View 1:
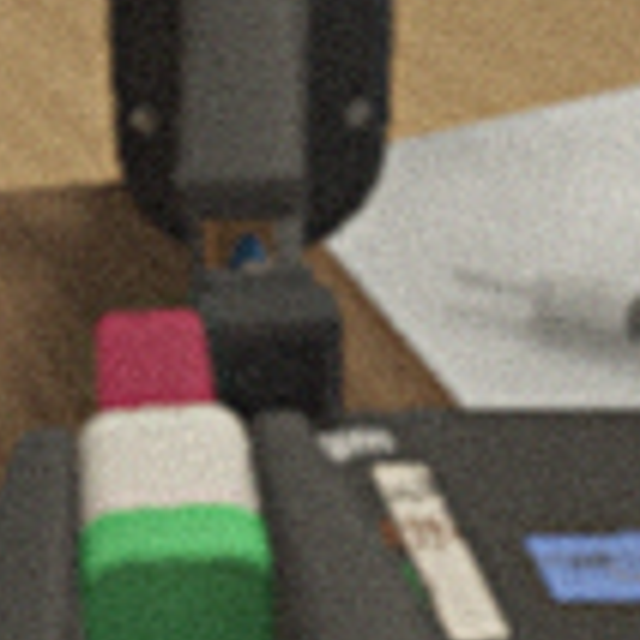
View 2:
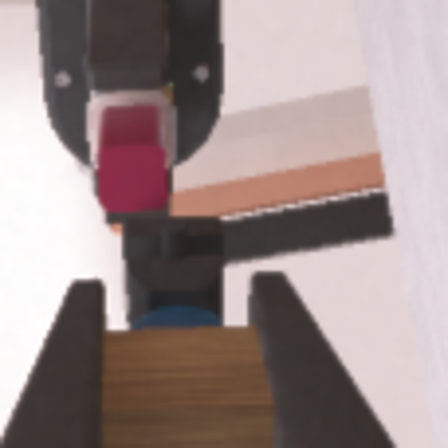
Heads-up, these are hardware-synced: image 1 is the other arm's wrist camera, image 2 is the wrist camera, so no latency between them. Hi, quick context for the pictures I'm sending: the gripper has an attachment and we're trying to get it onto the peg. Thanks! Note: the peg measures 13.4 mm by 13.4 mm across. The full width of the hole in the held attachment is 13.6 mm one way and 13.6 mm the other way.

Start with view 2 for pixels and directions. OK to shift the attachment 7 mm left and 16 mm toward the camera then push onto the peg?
Yes. It's already straight, so go ahead.
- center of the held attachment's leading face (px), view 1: (272, 383)
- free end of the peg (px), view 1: (149, 358)
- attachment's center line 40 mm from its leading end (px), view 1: (240, 247)
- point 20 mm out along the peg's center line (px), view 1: (141, 285)
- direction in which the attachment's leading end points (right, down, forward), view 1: [0.00, 0.54, -0.84]
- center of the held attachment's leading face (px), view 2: (172, 260)
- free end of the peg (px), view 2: (132, 179)
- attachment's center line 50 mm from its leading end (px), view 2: (185, 404)
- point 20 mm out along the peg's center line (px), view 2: (132, 220)
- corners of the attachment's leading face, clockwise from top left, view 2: (121, 218), (220, 214), (220, 301), (126, 304)
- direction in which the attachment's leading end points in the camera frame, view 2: [0.03, -0.44, 0.90]
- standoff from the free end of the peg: 3 mm
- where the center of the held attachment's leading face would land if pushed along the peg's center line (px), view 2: (171, 253)
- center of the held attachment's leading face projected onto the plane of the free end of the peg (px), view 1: (275, 395)
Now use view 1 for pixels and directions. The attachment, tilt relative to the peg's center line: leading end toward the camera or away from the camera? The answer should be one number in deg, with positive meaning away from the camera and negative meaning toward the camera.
0
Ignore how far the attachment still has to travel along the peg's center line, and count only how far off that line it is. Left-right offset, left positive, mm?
-15 mm
